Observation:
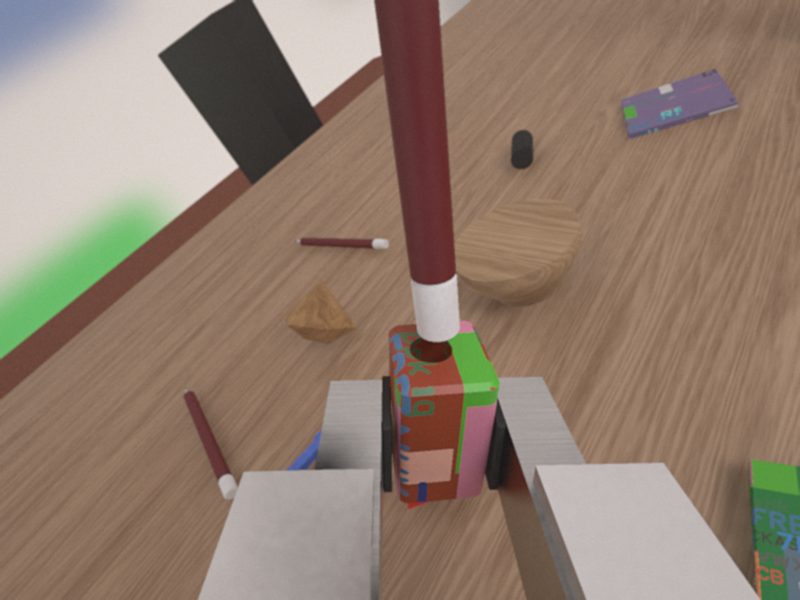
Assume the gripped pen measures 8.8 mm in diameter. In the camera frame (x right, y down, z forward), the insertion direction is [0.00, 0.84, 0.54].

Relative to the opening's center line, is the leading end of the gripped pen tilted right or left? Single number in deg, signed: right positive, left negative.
+7
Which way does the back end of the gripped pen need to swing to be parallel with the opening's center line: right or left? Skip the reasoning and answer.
right
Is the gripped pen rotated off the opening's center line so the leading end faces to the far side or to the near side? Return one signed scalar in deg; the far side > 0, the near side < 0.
+3
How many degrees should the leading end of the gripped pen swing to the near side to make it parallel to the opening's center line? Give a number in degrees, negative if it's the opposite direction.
+3
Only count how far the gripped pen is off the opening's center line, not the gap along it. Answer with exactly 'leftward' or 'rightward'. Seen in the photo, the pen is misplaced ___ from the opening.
rightward
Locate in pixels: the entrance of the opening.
x=431, y=349
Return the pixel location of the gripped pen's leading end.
x=438, y=331
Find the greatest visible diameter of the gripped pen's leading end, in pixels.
33
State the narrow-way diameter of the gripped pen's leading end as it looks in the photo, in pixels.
20
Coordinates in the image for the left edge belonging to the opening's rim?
x=409, y=347
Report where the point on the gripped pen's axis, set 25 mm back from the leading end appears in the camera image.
x=428, y=221
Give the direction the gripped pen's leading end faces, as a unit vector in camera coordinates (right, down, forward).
[0.13, 0.82, 0.56]
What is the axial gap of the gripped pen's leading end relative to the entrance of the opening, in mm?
4.5
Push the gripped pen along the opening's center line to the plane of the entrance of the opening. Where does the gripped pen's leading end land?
x=437, y=348
